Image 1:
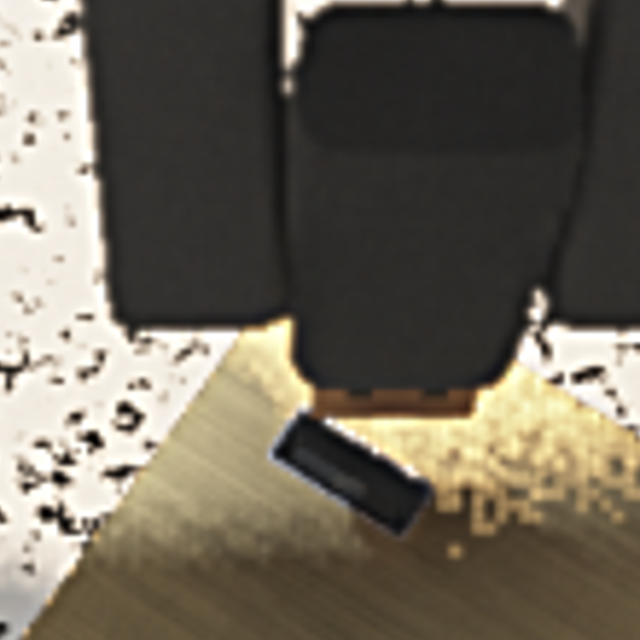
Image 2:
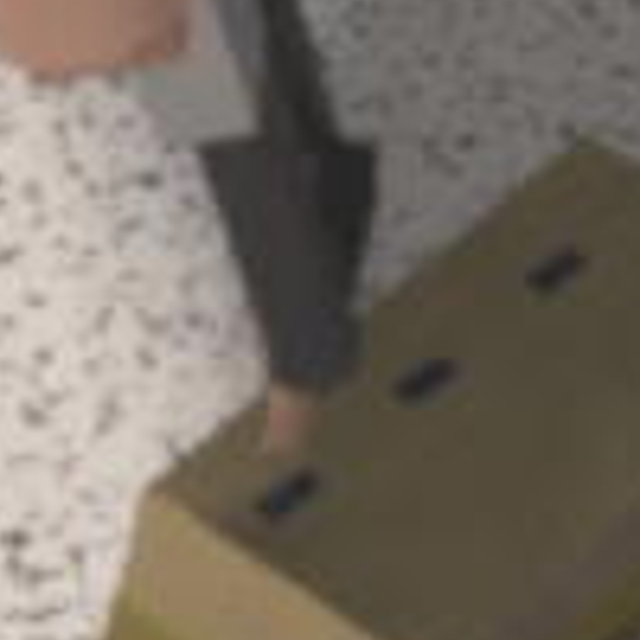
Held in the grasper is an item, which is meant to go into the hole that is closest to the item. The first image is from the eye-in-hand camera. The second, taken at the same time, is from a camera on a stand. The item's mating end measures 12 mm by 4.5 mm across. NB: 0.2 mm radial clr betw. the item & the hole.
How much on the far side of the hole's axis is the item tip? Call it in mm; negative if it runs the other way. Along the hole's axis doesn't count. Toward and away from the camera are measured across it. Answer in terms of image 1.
3
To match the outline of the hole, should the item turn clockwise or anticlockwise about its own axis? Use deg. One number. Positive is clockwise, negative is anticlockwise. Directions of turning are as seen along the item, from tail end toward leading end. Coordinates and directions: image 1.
33
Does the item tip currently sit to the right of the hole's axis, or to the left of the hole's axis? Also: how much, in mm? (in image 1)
2 mm right
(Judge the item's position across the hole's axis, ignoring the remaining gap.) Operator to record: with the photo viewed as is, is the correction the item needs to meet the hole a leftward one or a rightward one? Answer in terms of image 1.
Leftward
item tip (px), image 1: (392, 391)
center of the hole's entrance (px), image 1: (351, 471)
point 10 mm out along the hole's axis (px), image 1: (355, 429)
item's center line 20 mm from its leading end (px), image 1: (408, 281)
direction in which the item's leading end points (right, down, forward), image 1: [0.00, 0.31, 0.95]
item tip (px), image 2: (283, 421)
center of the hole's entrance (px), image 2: (287, 494)
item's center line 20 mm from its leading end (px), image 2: (310, 314)
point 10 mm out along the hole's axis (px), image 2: (300, 442)
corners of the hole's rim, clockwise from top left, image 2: (247, 507), (299, 464), (326, 482), (275, 525)
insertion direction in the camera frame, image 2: [-0.15, 0.73, 0.67]
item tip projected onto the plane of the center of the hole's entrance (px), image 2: (269, 478)
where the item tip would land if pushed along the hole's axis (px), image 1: (384, 440)
